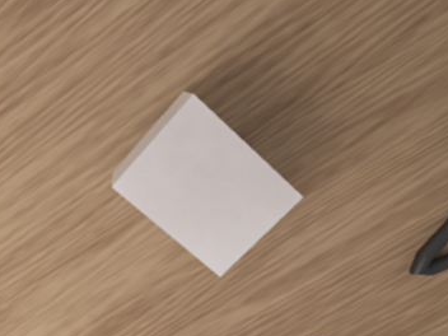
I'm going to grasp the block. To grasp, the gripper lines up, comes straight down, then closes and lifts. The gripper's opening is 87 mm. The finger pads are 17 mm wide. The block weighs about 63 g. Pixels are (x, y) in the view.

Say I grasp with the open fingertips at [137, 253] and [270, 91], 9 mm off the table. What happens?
It's held firmly, and lifts cleanly.
